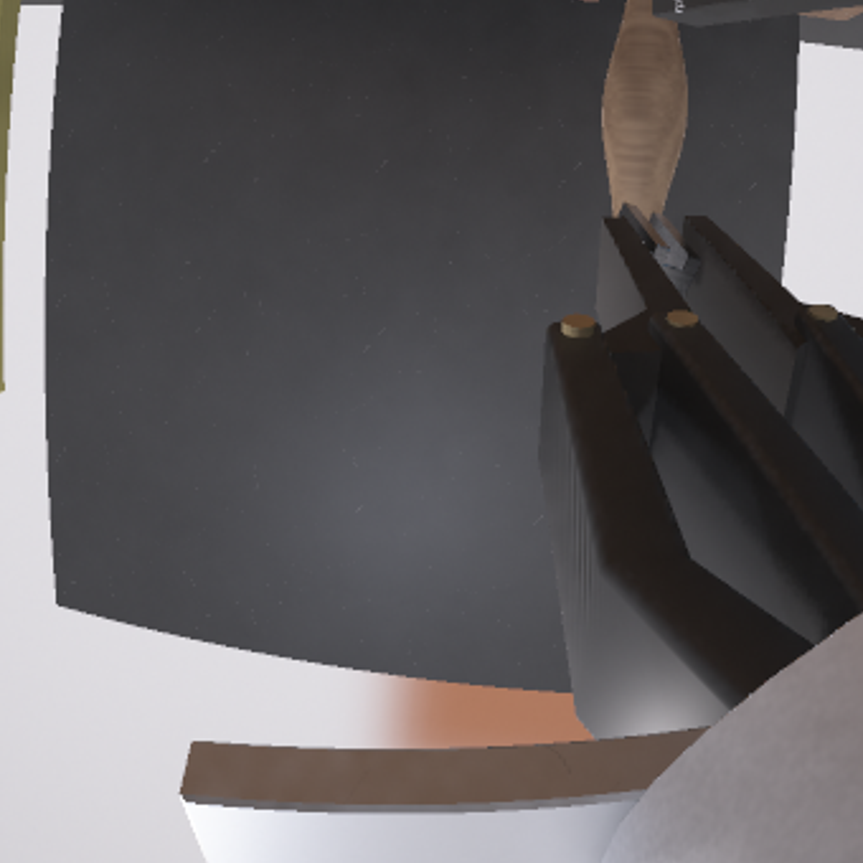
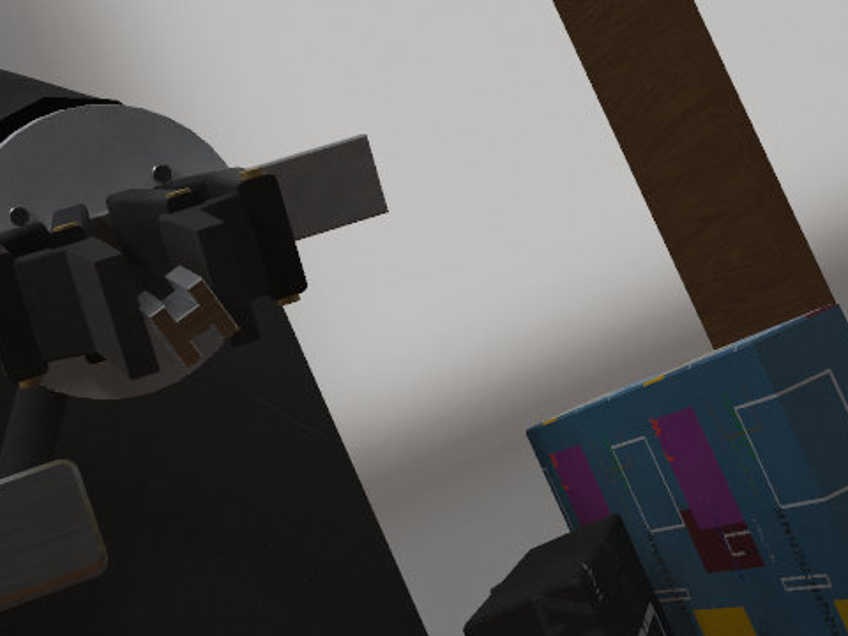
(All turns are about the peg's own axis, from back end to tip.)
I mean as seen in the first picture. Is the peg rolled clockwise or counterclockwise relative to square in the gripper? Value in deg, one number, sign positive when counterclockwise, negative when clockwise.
-19
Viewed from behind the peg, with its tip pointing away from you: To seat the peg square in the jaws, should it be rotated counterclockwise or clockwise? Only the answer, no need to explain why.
counterclockwise
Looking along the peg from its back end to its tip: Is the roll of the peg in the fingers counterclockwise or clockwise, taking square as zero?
clockwise
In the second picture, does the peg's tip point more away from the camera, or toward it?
toward
